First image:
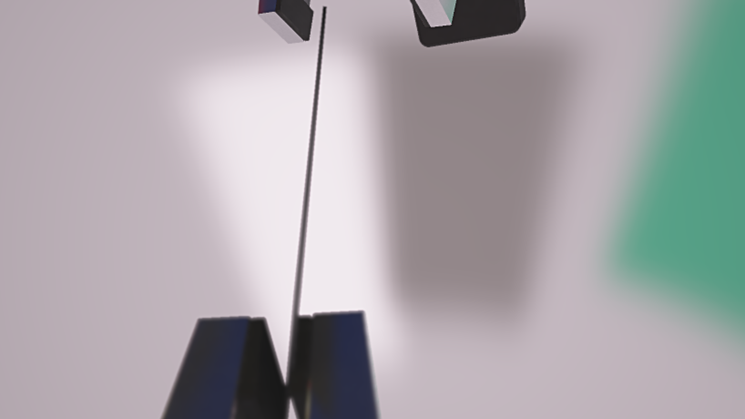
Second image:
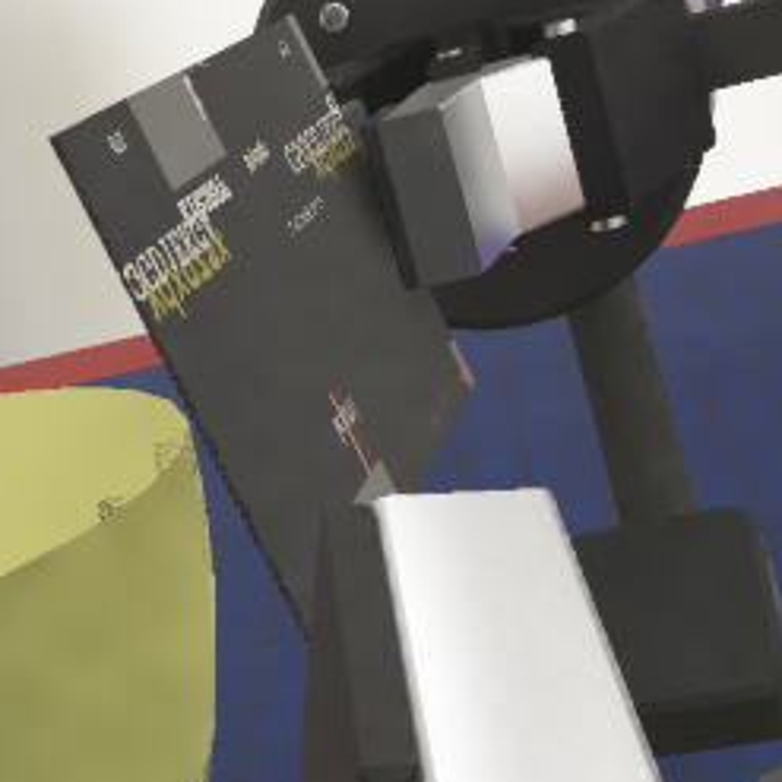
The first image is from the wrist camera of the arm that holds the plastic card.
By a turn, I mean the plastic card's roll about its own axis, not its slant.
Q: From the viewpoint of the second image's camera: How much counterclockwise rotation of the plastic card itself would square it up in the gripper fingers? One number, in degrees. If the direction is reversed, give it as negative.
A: -11
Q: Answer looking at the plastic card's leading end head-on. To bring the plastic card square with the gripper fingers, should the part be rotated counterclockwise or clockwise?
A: clockwise
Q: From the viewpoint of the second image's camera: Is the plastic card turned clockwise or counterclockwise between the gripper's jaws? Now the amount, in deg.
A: counterclockwise, 11°
